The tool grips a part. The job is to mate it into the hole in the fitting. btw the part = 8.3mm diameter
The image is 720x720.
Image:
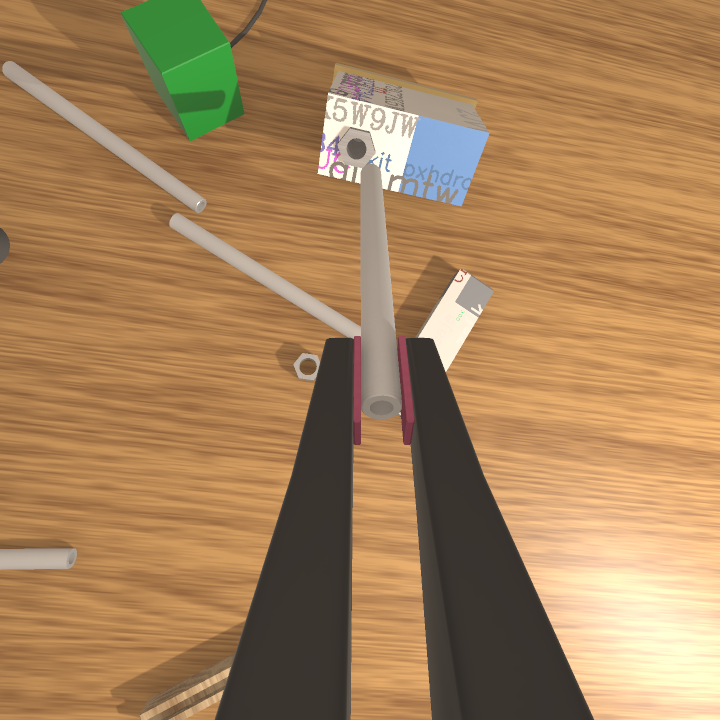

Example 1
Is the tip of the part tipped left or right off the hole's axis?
left

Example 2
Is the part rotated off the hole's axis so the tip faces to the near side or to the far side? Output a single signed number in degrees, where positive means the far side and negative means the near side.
-1.5

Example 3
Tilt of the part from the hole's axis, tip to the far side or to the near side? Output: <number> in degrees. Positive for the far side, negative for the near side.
-1.5

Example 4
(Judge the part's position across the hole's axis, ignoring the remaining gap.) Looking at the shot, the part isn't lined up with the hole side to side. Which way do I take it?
Left

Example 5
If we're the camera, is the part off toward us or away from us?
away from us

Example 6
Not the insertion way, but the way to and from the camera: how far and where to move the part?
0.7 mm closer to the camera

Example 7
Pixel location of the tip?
(370, 174)

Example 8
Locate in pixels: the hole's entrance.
(356, 149)

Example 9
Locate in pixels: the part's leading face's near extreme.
(372, 163)

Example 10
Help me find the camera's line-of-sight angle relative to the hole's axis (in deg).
16.9°

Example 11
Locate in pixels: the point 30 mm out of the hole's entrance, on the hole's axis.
(352, 173)

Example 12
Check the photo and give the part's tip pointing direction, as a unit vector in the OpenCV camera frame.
[0.00, -0.71, 0.70]

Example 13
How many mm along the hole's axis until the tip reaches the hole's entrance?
25.9 mm

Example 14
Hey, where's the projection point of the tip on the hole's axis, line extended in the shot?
(352, 170)

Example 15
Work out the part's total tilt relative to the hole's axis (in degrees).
3.3°
